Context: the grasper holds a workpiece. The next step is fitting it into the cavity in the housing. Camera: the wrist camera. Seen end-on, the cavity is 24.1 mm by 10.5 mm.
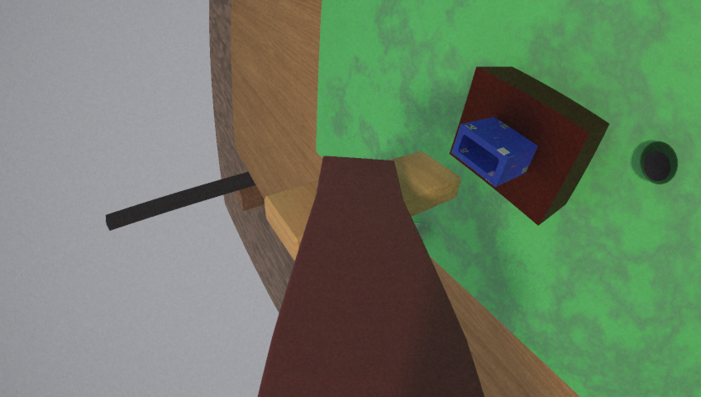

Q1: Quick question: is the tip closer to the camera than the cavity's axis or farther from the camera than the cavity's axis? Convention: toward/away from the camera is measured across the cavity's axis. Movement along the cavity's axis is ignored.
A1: closer
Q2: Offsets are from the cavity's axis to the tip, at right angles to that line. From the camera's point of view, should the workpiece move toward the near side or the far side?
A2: Toward the far side.
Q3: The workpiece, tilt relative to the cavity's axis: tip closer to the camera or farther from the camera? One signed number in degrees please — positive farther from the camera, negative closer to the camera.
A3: 0
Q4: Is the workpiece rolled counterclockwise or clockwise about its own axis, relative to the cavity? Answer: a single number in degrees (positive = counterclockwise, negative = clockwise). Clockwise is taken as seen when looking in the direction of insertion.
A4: +5
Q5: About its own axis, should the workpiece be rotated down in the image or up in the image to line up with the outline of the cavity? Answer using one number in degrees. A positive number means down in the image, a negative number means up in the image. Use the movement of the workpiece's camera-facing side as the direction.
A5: +5
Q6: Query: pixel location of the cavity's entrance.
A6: (477, 155)
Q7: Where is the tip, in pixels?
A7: (439, 173)
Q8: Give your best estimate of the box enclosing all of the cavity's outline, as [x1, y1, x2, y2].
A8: [457, 133, 500, 177]
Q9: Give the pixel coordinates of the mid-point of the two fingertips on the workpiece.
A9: (355, 190)
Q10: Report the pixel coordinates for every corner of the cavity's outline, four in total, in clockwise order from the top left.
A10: (463, 133), (500, 159), (492, 177), (457, 150)
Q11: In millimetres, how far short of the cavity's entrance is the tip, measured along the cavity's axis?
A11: 36.2 mm
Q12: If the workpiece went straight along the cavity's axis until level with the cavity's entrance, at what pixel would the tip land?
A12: (490, 155)
